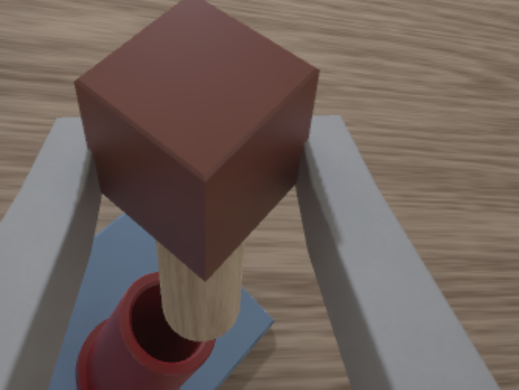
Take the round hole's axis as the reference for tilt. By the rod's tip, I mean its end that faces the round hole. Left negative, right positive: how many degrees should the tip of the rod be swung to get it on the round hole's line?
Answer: -20.4°
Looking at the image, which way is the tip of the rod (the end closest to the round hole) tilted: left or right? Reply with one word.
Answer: right
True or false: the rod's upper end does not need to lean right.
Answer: false
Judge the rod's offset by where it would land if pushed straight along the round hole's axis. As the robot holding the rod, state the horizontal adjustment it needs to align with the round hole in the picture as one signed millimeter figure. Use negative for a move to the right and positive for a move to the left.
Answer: +3.6 mm
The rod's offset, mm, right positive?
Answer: 3.6 mm
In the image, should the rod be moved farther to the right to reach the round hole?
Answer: No
